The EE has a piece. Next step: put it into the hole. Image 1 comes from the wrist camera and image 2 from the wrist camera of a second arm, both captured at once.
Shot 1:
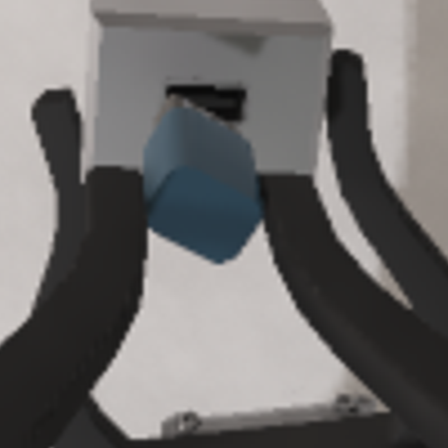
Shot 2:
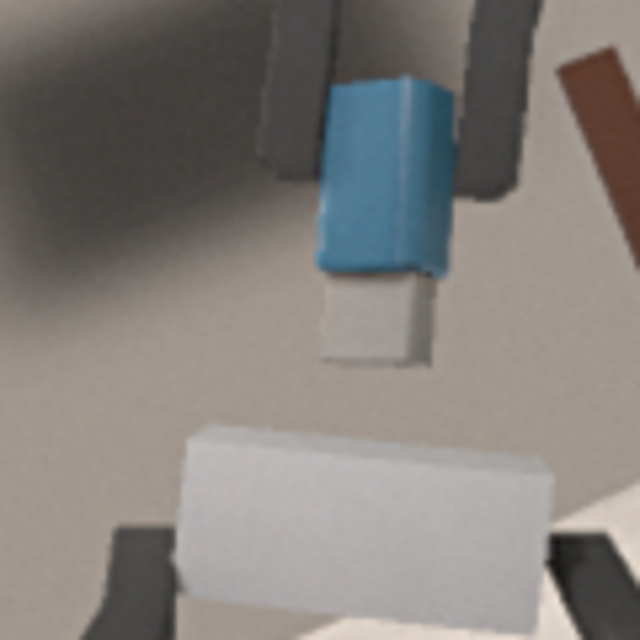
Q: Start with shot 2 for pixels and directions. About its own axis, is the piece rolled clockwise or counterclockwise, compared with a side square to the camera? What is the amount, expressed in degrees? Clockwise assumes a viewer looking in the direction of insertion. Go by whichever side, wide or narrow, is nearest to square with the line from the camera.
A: clockwise, 33 degrees
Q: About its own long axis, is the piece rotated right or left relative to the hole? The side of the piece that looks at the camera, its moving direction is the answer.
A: left
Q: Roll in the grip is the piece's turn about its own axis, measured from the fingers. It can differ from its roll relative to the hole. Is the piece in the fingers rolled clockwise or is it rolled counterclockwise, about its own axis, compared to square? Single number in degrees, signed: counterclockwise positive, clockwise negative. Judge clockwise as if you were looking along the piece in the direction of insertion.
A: -26
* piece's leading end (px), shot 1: (196, 125)
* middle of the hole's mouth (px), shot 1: (205, 103)
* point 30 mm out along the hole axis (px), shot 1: (221, 192)
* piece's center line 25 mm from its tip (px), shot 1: (202, 203)
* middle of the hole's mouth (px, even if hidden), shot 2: (383, 444)
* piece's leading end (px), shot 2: (375, 364)
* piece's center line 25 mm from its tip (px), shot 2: (391, 125)
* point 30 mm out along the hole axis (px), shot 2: (412, 155)
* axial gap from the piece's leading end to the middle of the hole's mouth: 8.0 mm
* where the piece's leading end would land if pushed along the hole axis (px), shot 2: (367, 442)
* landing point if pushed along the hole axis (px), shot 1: (193, 104)
